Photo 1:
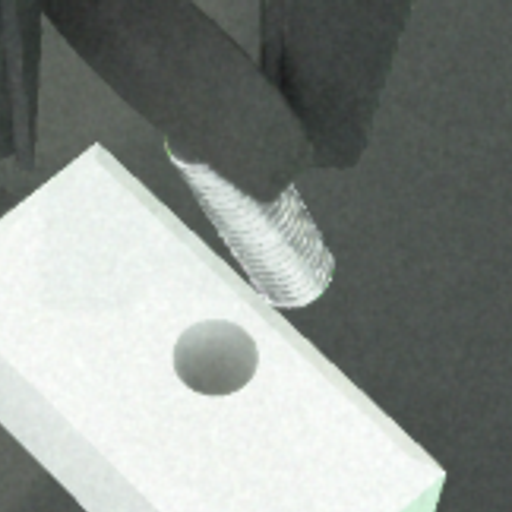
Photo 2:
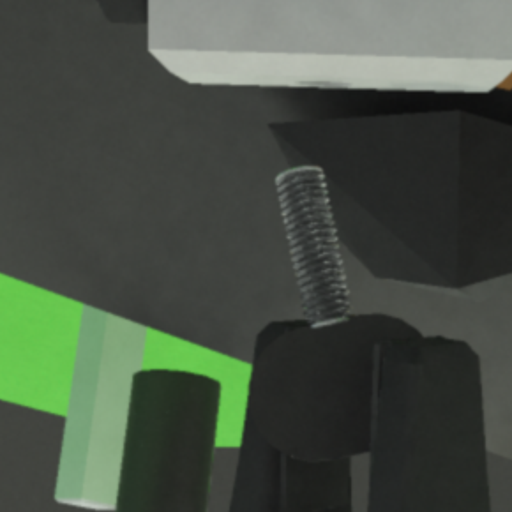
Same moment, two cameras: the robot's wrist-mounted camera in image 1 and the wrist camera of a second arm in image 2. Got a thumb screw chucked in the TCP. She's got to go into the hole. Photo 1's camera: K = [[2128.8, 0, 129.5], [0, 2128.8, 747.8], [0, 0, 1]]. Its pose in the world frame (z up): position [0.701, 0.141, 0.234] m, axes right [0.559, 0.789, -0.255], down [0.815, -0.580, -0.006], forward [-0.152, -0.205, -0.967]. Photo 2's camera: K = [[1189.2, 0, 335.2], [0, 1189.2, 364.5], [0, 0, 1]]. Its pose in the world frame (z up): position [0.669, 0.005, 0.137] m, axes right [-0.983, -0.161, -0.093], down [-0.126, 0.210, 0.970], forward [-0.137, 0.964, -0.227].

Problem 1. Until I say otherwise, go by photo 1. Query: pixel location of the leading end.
(295, 273)
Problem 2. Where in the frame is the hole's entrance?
(215, 357)
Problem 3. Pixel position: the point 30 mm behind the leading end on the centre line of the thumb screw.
(143, 27)
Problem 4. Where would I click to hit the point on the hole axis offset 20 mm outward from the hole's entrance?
(222, 214)
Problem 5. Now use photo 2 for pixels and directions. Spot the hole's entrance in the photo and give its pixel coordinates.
(323, 83)
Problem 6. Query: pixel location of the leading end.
(298, 173)
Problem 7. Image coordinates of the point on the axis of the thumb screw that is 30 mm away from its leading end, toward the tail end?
(350, 417)
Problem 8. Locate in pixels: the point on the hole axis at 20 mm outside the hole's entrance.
(318, 258)
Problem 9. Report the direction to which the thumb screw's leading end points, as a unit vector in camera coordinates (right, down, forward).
[-0.21, -0.97, 0.12]
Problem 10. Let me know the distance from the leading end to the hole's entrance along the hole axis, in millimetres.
10.2 mm
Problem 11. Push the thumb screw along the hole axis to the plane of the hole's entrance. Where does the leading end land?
(300, 86)
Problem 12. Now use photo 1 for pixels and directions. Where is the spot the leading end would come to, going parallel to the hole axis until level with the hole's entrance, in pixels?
(287, 342)
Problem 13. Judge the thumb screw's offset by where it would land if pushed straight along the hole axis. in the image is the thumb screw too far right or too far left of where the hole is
too far right
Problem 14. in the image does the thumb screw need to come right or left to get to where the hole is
left
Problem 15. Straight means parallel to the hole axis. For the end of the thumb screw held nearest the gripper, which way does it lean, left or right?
left
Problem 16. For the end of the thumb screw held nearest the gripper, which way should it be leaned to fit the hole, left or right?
right
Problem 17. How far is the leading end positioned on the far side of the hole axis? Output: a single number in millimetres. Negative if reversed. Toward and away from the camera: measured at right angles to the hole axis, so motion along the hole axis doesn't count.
1.7
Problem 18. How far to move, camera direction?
1.7 mm toward the camera.
